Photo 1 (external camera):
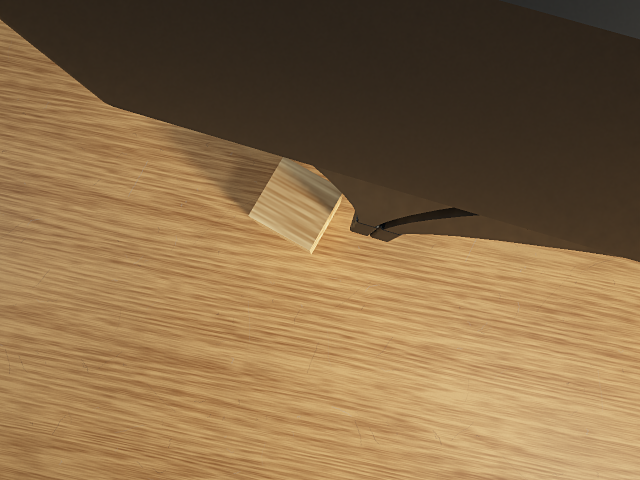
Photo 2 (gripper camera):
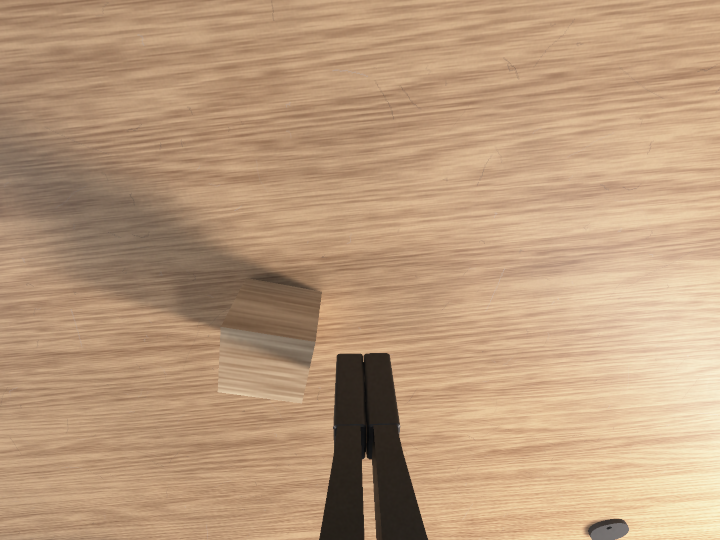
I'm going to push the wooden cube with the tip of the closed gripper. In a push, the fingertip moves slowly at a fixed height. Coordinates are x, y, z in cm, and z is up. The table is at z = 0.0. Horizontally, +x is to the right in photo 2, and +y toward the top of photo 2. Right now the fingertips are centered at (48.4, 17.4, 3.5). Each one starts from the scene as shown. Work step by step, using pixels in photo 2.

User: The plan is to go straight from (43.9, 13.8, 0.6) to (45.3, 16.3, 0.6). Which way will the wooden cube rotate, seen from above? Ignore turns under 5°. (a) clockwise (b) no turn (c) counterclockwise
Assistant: Center of mass: (273, 338)
Path: (265, 379) to (290, 339)
Looking along the push, its line passes 0.9 cm right of the center of mass.
Pushing on the right turns it counterclockwise.
Answer: c

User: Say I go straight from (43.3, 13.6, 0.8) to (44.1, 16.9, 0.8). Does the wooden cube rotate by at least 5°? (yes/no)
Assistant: Center of mass: (273, 338)
Path: (251, 387) to (257, 331)
Looking along the push, its line passes 0.8 cm left of the center of mass.
Pushing on the left turns it clockwise.
Answer: yes

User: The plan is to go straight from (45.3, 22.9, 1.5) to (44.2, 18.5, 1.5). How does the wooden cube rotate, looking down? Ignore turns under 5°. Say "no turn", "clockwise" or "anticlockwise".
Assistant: Center of mass: (273, 338)
Path: (262, 198) to (251, 311)
Looking along the push, its line passes 1.0 cm right of the center of mass.
Pushing on the right turns it counterclockwise.
Answer: anticlockwise

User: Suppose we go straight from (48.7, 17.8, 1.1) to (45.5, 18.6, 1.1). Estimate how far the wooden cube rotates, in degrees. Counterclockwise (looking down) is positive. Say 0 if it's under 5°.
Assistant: Center of mass: (273, 338)
Path: (368, 317) to (285, 303)
Looking along the push, its line passes 1.5 cm right of the center of mass.
Pushing on the right turns it counterclockwise.
Answer: 41

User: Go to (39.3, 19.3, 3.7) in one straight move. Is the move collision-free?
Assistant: Path of the gripper's tip: (362, 369) to (69, 337)
Height above the table: 3.5 cm to 3.7 cm
Nothing is in the way.
Answer: Yes

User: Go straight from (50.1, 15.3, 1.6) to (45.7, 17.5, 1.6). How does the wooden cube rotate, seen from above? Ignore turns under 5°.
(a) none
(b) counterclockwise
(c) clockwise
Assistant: Center of mass: (273, 338)
Path: (400, 370) to (292, 331)
Looking along the push, its line passes 0.6 cm right of the center of mass.
Pushing on the right turns it counterclockwise.
Answer: b
